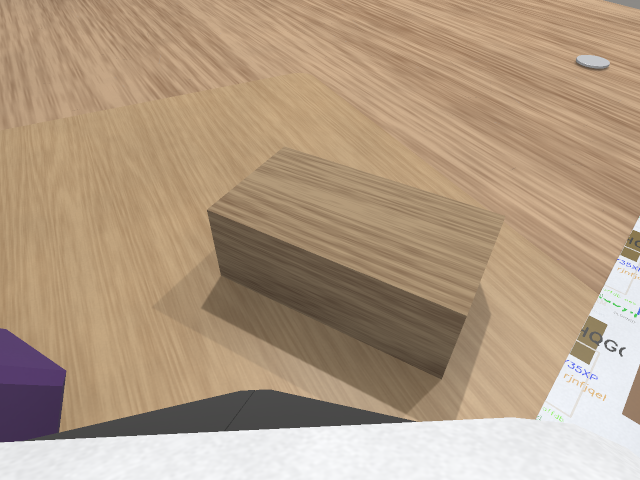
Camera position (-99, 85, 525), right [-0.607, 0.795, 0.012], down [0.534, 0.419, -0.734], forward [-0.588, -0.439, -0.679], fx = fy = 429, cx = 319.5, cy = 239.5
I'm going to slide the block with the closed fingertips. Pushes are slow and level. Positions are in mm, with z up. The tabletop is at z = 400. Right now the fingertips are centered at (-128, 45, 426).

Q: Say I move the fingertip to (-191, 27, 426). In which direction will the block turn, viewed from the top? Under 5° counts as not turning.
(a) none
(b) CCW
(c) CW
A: a
